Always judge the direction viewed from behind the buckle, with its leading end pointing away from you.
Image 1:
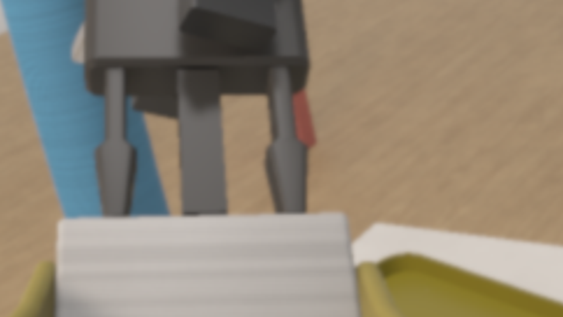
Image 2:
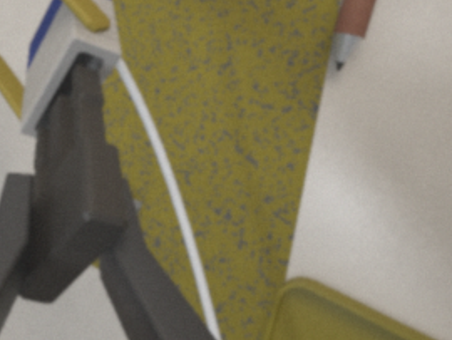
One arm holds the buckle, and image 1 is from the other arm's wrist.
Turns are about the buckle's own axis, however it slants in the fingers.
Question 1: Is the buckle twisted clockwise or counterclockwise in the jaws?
Clockwise
